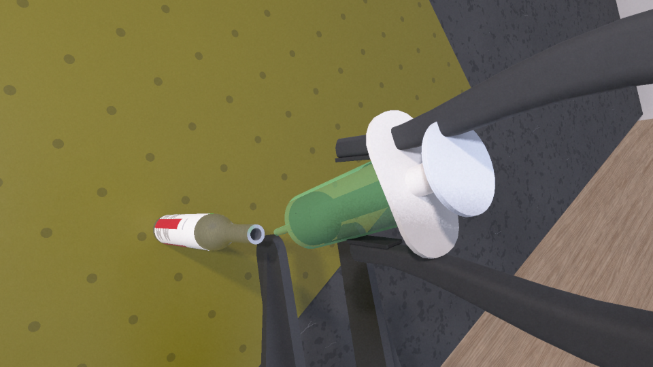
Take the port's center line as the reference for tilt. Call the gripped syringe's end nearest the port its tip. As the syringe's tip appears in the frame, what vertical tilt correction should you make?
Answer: Tip tilted up
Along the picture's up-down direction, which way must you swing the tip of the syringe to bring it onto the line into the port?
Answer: Upward
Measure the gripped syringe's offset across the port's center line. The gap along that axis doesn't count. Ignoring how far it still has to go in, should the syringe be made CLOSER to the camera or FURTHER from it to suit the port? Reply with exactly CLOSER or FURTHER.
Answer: CLOSER
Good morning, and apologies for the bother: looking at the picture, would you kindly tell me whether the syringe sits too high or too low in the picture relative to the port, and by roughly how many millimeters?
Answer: Too high, by 1.2 mm
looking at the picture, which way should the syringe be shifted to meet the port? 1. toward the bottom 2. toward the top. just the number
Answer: 1
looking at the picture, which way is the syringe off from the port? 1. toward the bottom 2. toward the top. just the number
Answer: 2
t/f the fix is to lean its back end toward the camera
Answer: false
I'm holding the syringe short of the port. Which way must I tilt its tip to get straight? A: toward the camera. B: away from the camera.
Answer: A
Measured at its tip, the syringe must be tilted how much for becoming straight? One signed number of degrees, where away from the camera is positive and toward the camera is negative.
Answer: -3°
